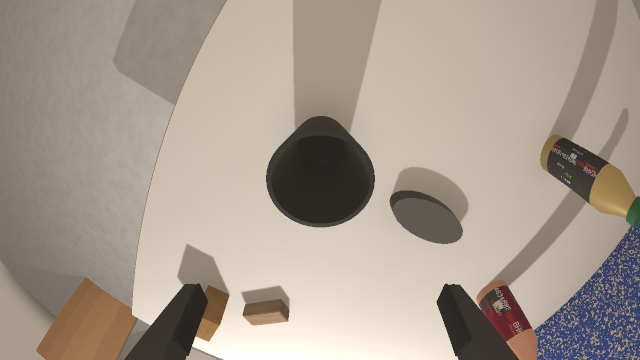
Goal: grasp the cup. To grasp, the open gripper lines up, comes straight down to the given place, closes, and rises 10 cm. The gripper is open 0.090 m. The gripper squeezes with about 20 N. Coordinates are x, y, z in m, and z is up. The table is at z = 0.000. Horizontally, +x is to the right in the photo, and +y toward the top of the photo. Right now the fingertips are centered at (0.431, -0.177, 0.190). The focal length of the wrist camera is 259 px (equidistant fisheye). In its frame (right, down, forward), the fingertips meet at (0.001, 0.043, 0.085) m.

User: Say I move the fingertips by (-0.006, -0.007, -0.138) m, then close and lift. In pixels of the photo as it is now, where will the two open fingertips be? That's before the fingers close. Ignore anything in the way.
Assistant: (261, 165) and (369, 165)

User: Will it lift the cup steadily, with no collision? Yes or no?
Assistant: Yes
